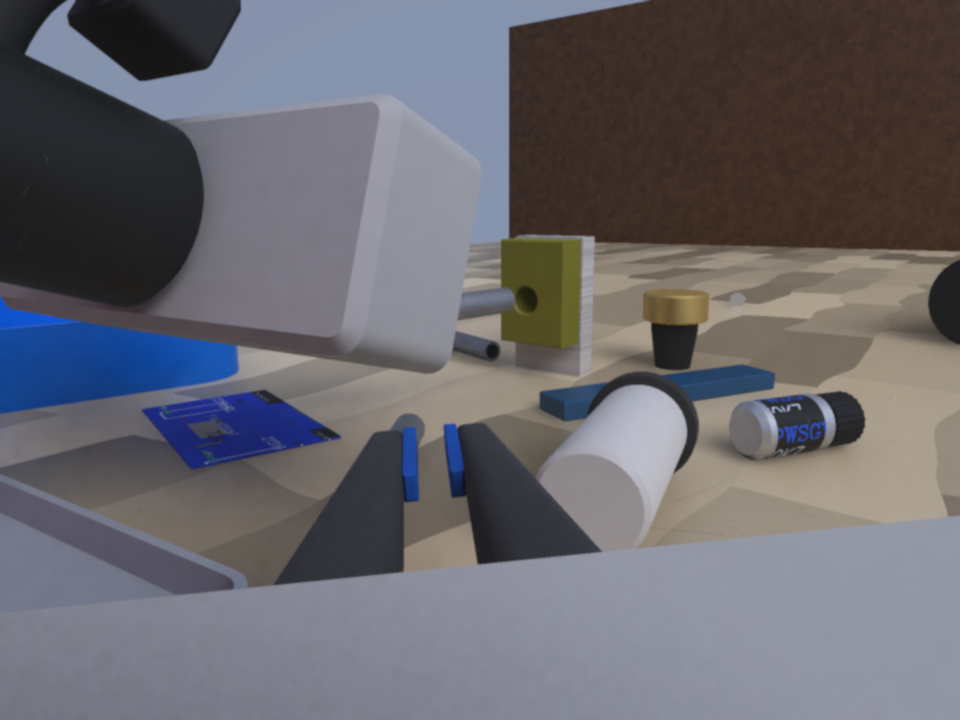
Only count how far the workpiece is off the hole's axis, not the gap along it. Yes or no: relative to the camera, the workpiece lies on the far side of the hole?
No
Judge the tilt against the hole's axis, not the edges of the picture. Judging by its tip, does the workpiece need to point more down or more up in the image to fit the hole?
up
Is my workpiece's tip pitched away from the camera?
No.
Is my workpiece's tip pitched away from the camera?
No.
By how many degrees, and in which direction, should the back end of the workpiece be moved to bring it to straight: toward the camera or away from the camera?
8°, toward the camera
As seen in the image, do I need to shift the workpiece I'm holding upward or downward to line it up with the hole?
downward
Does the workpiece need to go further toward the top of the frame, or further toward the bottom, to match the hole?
Further toward the bottom
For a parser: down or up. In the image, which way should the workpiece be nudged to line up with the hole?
down
